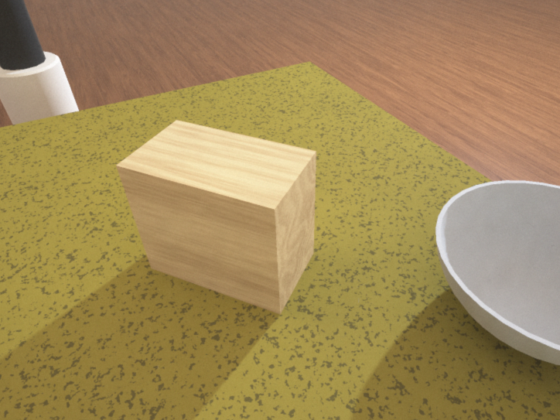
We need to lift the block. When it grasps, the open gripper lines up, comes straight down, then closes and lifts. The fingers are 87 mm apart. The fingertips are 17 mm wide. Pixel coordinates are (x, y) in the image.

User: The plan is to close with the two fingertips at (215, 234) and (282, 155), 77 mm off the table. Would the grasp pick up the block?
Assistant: Yes.
